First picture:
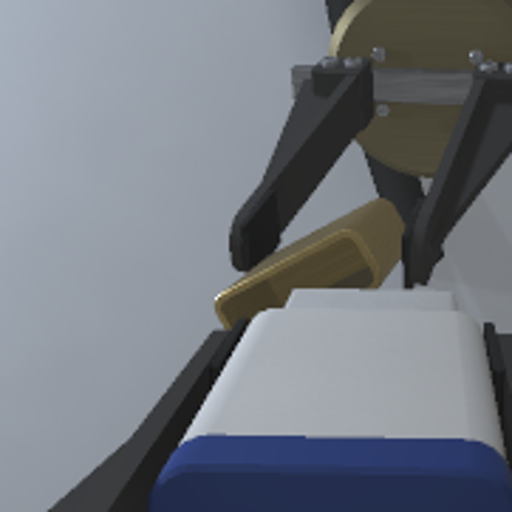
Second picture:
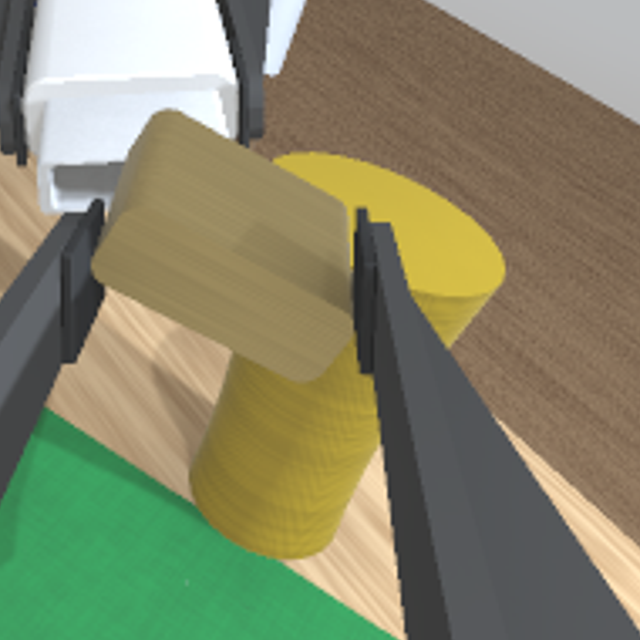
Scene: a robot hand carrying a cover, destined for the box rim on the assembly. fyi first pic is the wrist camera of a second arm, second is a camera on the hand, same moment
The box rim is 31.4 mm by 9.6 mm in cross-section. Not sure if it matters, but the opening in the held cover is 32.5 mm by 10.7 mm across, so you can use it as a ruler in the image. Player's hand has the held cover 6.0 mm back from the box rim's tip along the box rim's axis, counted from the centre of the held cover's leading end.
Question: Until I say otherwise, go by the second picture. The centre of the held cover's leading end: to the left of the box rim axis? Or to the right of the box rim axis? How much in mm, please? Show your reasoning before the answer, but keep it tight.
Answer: Leading end at (237, 187), box rim at (136, 183)
Gap along the axis ≈ 6.0 mm
Pushed straight on, it lands at (233, 167)
Its miss has a component of 97.9 px to the right
Scale that way ≈ 6.17 px/mm
Offset = 97.9 / 6.17 = 15.9 mm
Final answer: Right, 15.9 mm
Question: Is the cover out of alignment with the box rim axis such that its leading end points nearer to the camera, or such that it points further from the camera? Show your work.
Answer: If it were straight, the cover would be seen about 33° from end-on
It's seen about 31° from end-on
Its tail end leans 33 - 31 = 2° nearer to the camera, so its leading end points further from the camera
Final answer: Further
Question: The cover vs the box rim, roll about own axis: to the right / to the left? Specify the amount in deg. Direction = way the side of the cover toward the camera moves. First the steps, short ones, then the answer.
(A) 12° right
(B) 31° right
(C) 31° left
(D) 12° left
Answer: Across its leading end, its midline runs from (139, 133) to (332, 238)
Matched to the box rim, that would run from (126, 183) to (350, 190)
So it's rolled about 31° to the right
Final answer: B
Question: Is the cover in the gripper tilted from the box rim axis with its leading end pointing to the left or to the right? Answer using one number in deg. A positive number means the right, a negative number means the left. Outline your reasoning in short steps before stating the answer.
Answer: Leading end at (237, 187)
20 mm back along its center line: (228, 261)
If it were straight, that would be at (254, 263)
The difference has a component of 25.6 px to the left
At about 7.12 px/mm, that's 25.6 / 7.12 = 3.6 mm
Its tail end leans asin(3.6 / 20) = 10° that way, so its leading end points to the right
Final answer: 10
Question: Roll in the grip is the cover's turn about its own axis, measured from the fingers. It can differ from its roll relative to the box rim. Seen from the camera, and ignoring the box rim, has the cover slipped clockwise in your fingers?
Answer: Yes
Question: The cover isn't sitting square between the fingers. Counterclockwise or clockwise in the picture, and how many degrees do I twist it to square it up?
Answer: Counterclockwise, 31°
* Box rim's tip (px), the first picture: (373, 313)
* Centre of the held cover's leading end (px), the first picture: (295, 293)
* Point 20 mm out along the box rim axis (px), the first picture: (379, 282)
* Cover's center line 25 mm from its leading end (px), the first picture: (332, 257)
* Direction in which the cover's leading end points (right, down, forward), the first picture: [-0.18, 0.22, -0.96]
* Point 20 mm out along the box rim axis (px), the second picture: (141, 257)
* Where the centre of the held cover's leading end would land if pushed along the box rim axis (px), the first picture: (291, 302)
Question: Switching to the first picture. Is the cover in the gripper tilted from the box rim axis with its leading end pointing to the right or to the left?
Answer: Left
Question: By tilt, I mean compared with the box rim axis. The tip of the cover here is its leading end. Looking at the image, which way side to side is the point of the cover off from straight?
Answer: Left
